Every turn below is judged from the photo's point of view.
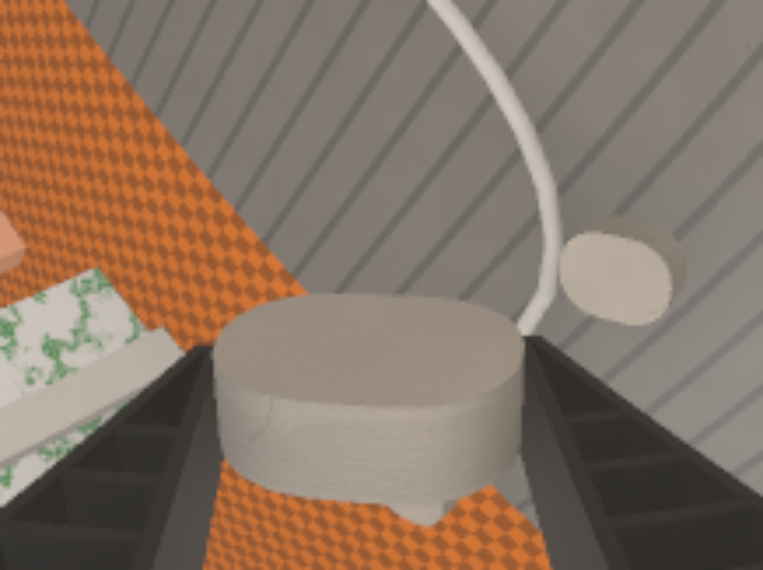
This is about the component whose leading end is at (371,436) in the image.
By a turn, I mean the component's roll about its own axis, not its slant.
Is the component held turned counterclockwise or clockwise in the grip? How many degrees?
10.9° clockwise

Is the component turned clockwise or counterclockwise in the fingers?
Clockwise
